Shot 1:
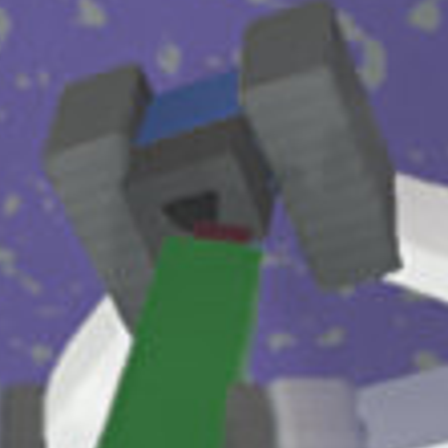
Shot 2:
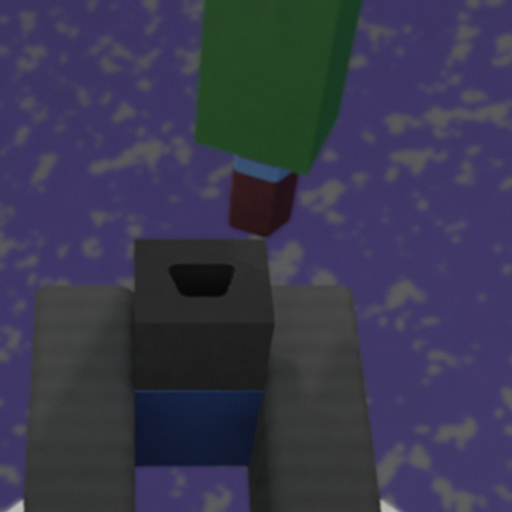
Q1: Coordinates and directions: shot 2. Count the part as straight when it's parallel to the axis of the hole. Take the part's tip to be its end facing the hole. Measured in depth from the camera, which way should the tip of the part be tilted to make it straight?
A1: Away from the camera
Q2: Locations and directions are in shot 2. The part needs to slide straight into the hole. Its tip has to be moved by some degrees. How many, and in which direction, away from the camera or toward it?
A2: 3 degrees, away from the camera.
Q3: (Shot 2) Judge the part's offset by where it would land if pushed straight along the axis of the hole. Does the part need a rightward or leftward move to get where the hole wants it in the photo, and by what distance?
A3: Leftward, 3.8 mm
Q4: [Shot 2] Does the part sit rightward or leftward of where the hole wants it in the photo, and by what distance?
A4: Rightward, 3.8 mm
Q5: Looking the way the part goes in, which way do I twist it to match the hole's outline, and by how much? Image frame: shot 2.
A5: Counterclockwise, 25°
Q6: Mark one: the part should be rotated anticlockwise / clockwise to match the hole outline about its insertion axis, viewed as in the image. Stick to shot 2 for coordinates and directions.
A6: anticlockwise
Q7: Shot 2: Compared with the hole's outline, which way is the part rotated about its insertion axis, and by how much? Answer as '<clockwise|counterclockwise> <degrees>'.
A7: clockwise 25
